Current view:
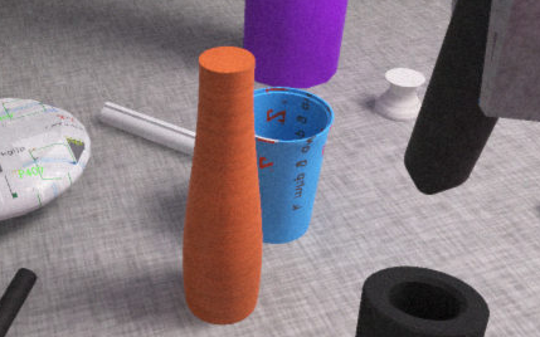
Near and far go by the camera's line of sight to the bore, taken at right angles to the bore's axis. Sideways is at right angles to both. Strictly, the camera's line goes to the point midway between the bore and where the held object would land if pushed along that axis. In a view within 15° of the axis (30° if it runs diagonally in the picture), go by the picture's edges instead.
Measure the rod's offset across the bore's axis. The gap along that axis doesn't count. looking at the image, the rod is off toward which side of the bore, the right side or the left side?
the left side
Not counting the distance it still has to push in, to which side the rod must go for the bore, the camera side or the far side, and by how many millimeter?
To the camera side, 1.0 mm.
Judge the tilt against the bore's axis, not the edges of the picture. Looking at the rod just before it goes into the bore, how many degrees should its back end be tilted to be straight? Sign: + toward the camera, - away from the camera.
-30°
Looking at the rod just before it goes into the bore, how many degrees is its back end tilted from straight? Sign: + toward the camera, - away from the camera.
+30°
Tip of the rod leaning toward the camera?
No
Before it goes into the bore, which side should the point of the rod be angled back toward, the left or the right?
It should be angled back toward the right.
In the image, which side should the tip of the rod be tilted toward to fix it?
Right
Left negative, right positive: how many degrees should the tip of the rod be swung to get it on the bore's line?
8°
